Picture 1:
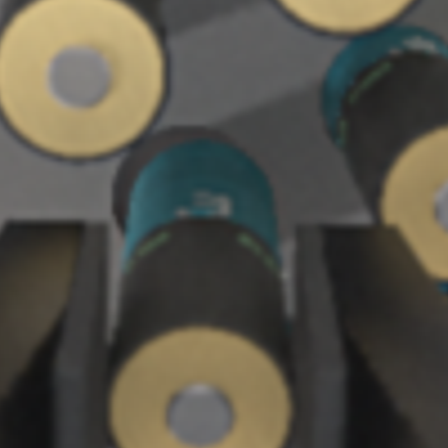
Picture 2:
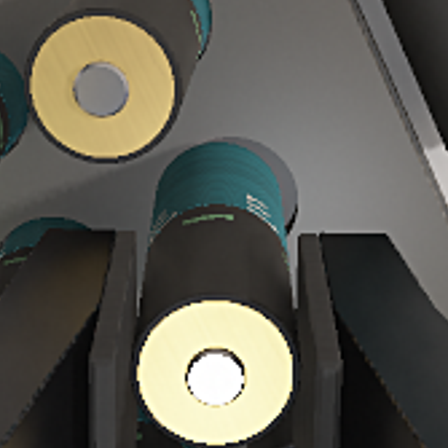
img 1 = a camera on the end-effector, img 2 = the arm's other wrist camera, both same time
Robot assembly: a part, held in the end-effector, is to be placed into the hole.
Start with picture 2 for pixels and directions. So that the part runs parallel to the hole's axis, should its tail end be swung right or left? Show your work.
Leading end at (218, 202)
50 mm back along its center line: (215, 373)
If it were straight, that would be at (181, 373)
The difference has a component of 33.7 px right
At about 12.02 px/mm, that's 33.7 / 12.02 = 2.8 mm
Its tail end leans asin(2.8 / 50) = 3° that way, so its leading end points left
Final answer: left

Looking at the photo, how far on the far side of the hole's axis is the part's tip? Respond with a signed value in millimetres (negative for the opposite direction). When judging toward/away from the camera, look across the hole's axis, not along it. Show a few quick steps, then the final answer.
Picture 2: leading end at (218, 202), hole at (232, 201)
Picture 1: leading end at (203, 208), hole at (187, 197)
Let g be the gap along the axis, d the offset away from picture 2's camera, and s the offset to the right in picture 2
s ≈ -1.6 mm
In picture 2 it looks 0.4 mm out along the axis: 0.29 g + 0.96 d + 0.01 s = 0.4
In picture 1 it looks 1.3 mm out along the axis: 0.29 g - 0.9 d - 0.31 s = 1.3
Solving: g = 2.1 mm, d = -0.2 mm
Final answer: -0.2
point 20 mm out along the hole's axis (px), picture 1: (196, 263)
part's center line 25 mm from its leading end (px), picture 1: (201, 294)
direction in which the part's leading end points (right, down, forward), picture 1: [-0.03, -0.33, 0.94]
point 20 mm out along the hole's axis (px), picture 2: (222, 256)
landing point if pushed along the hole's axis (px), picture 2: (219, 196)
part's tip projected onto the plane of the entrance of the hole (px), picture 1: (202, 202)

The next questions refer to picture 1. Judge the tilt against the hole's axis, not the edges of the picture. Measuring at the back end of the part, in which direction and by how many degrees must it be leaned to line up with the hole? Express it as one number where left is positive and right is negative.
-3°

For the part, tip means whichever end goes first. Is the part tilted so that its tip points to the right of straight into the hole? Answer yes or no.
yes
